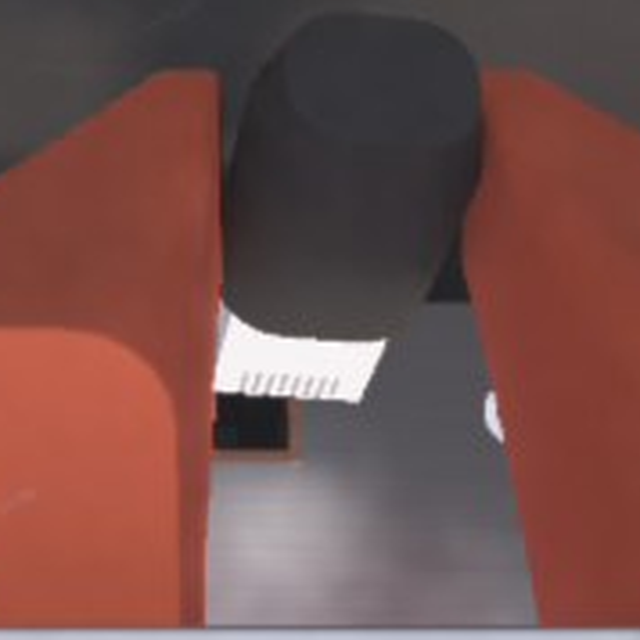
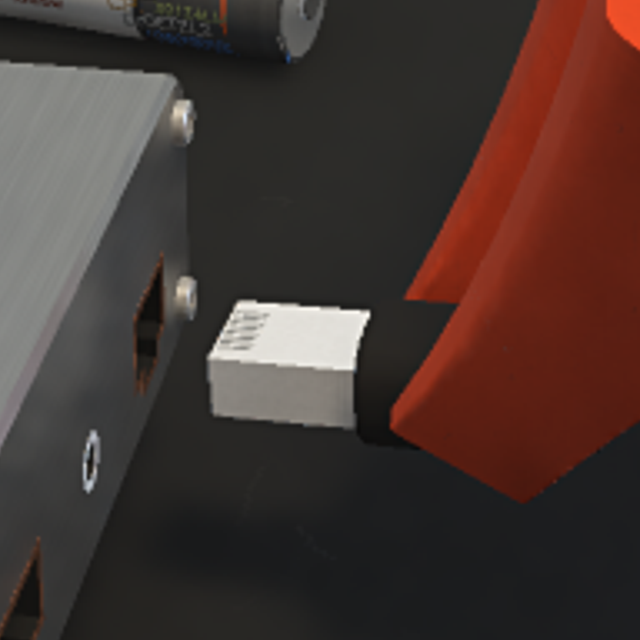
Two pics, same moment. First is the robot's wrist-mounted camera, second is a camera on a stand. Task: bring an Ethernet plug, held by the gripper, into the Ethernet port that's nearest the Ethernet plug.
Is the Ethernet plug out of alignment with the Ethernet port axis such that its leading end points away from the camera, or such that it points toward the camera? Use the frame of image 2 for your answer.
Away

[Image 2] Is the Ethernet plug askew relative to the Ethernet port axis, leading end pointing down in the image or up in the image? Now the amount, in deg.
Down, 1 deg

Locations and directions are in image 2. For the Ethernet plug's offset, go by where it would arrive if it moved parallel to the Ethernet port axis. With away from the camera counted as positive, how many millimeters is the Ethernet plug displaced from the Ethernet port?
-4.4 mm

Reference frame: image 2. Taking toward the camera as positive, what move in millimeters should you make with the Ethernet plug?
-4.4 mm

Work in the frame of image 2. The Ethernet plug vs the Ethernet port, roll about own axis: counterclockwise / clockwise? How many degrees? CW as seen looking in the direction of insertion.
Clockwise, 1 deg

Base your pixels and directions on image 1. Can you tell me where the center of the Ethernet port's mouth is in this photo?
(214, 408)

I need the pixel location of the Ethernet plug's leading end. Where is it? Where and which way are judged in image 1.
(284, 357)

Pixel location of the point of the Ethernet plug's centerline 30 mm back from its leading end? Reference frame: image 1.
(357, 152)

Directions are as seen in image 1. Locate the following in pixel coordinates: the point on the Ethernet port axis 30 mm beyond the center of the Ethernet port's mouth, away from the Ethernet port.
(235, 201)

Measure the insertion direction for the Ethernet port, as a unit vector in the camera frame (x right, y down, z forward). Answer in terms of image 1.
[-0.07, 0.68, 0.73]

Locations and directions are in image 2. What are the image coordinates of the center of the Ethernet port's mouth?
(149, 323)

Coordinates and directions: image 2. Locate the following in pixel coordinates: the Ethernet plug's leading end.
(224, 357)

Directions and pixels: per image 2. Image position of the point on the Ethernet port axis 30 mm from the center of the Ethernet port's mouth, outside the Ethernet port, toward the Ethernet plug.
(438, 352)

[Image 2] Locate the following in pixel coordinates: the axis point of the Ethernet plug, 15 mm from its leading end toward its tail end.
(369, 369)

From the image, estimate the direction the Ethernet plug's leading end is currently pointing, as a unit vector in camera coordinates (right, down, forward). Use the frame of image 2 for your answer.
[-0.94, -0.06, 0.33]

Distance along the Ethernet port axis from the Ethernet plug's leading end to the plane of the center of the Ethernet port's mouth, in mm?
8.9 mm

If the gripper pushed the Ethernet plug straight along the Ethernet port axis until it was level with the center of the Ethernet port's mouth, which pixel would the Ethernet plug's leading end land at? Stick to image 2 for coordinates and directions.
(138, 348)

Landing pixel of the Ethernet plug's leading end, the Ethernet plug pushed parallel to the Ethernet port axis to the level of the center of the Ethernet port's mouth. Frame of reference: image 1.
(275, 411)

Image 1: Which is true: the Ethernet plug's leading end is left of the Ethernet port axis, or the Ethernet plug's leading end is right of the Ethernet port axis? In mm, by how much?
Right, 5.1 mm

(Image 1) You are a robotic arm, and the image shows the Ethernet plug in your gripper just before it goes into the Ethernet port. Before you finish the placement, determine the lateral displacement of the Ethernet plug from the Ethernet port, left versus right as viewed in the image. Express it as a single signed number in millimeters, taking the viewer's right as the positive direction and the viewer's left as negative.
+5.1 mm
